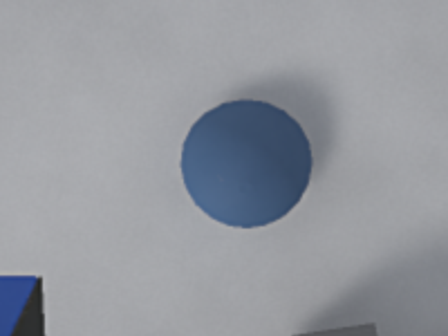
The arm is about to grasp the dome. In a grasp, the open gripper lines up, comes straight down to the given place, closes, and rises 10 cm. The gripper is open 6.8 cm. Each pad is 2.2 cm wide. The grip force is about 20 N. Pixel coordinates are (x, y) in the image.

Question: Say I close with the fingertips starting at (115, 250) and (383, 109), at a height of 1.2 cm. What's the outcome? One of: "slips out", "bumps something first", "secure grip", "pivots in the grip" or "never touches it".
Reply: slips out
